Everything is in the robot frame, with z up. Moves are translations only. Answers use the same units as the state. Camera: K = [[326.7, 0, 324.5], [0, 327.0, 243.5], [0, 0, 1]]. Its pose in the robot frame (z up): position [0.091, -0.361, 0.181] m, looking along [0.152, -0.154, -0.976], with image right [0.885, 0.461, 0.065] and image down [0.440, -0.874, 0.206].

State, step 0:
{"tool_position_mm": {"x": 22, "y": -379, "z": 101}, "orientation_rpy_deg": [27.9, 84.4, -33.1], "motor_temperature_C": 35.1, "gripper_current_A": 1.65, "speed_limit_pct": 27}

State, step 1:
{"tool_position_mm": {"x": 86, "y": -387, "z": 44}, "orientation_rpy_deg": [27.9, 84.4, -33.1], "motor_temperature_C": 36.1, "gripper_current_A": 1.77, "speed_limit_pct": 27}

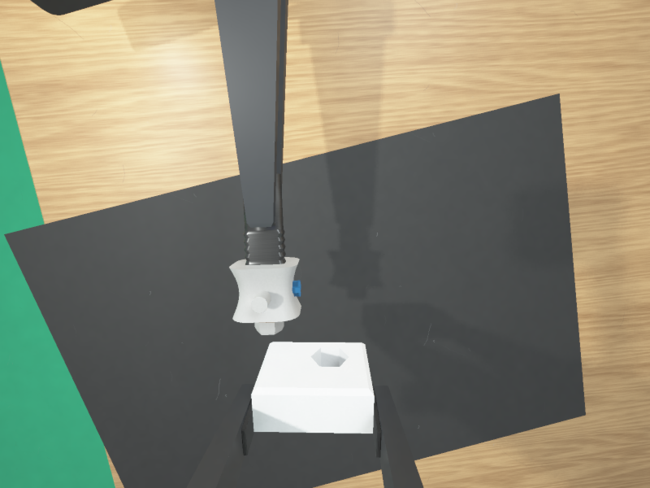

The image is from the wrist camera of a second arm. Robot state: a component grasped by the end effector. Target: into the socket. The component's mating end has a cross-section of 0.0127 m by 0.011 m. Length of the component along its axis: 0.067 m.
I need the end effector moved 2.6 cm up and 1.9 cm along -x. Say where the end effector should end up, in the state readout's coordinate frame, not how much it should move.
{"x": 67, "y": -387, "z": 70}
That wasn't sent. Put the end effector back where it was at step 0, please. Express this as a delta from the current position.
{"x": -64, "y": 8, "z": 57}
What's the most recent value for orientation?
[27.9, 84.4, -33.1]
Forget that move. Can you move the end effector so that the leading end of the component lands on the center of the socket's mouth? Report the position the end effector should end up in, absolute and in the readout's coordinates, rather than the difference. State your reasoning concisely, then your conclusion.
Now at {"x": 86, "y": -387, "z": 44}
Move by {"x": 23, "y": 10, "z": 20}
x: 86 + 23 = 109
y: -387 + 10 = -377
z: 44 + 20 = 64
Final answer: {"x": 109, "y": -377, "z": 64}
